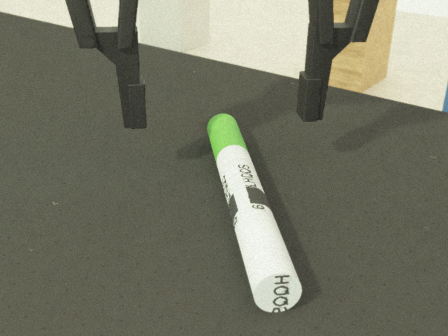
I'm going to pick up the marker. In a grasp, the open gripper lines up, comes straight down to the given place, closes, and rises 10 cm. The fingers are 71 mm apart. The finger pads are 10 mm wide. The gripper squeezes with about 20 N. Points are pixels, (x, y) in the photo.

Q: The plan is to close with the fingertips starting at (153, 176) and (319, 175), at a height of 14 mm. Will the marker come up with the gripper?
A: No
